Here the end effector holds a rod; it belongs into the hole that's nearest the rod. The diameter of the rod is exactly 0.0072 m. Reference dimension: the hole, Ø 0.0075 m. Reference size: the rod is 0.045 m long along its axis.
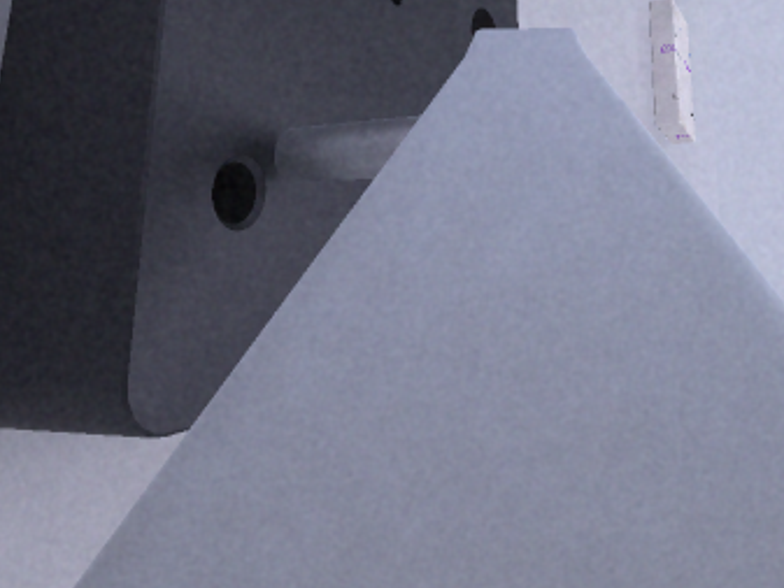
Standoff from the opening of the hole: 2.8 mm
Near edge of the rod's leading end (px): (274, 157)
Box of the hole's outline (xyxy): [217, 161, 261, 223]

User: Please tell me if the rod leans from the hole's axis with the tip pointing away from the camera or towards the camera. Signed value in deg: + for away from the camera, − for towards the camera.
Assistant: 0

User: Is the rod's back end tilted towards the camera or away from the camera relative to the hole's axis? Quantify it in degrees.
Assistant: 0°
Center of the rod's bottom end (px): (293, 155)
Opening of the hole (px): (240, 192)

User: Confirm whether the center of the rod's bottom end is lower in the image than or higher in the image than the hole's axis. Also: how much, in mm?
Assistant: Higher, 3.9 mm

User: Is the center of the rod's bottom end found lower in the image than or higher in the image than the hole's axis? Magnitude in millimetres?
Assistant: Higher, 3.9 mm
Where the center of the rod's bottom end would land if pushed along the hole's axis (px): (276, 157)

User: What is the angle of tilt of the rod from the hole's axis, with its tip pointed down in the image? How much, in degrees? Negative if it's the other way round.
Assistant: -1
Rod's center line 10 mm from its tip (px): (356, 150)

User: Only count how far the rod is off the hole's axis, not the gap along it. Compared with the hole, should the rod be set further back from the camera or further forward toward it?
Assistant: Further forward

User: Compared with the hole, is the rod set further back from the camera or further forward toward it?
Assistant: Further back
